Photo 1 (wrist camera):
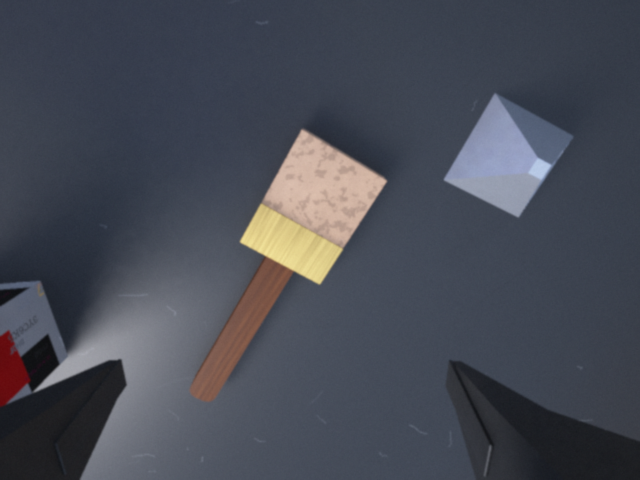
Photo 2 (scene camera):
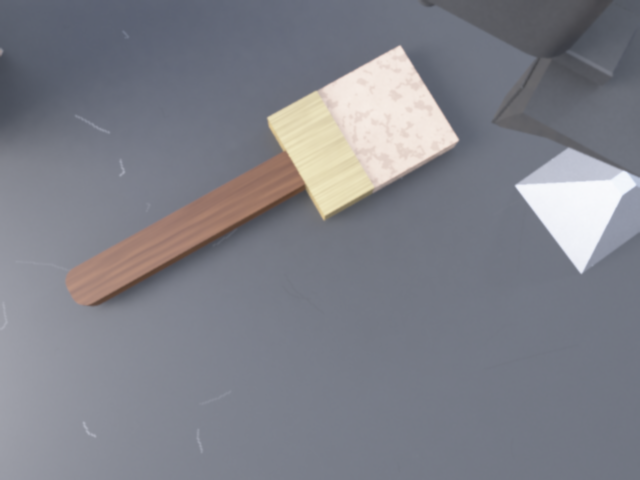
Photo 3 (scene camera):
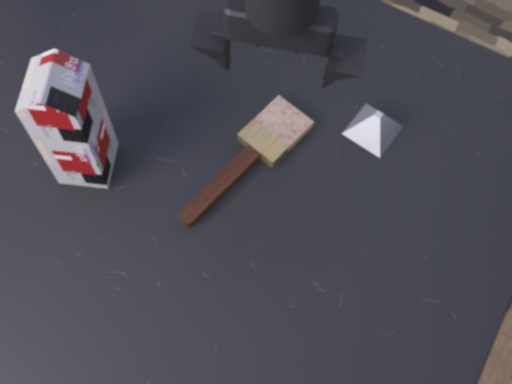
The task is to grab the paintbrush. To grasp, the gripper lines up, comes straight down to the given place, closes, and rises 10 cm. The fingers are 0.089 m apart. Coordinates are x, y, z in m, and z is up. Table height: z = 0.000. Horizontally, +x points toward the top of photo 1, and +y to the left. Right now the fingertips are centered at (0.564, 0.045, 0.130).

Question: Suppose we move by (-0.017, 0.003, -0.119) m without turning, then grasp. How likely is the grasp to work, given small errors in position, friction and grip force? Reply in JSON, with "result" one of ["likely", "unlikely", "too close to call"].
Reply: {"result": "too close to call"}

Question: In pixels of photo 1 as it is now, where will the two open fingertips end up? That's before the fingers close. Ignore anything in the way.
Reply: (223, 261) and (376, 261)
